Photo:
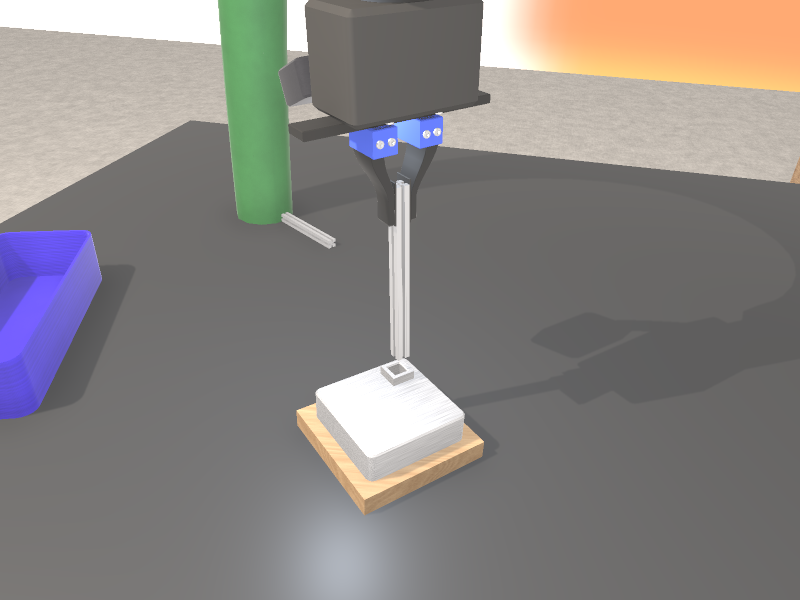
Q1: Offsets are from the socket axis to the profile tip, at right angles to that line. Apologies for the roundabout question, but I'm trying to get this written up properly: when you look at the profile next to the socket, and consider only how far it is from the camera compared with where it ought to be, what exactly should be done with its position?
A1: Move it farther from the camera
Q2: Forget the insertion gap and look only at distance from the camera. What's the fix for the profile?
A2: Move it away from the camera.
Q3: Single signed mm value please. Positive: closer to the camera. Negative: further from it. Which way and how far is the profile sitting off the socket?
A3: 3.5
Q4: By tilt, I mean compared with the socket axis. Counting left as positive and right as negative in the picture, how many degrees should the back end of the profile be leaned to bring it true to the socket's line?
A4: -2°
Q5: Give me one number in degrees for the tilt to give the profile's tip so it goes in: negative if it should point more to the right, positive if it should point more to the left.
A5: +2°
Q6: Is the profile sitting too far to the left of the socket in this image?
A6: No
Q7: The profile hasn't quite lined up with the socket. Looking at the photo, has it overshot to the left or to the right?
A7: It has overshot to the right.
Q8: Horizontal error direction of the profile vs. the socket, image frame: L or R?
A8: R
